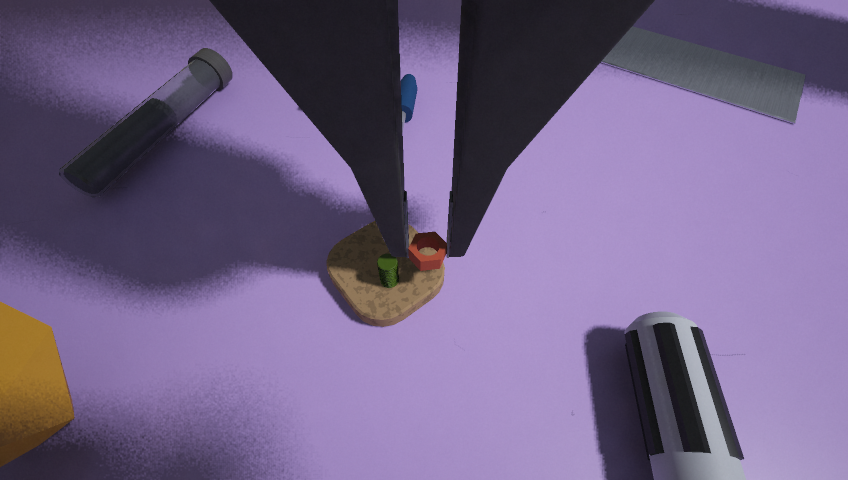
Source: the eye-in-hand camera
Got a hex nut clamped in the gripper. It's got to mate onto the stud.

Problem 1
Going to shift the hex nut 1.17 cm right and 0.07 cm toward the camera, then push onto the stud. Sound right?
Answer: No. That move goes the wrong way. Shift the hex nut 1.17 cm left and 0.07 cm toward the camera. Then slide it straight on.

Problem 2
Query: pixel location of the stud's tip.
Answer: [387, 261]

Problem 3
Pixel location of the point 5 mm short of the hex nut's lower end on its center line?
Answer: [428, 246]

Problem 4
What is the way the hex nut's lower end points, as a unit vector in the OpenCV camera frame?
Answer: [-0.02, 0.59, 0.81]

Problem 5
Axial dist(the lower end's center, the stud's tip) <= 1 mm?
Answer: Yes

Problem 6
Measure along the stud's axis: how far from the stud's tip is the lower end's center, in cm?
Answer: 0.03 cm

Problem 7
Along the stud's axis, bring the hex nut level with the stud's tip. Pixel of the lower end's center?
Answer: [427, 256]

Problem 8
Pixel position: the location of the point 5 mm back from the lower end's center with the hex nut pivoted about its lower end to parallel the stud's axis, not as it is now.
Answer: [427, 246]
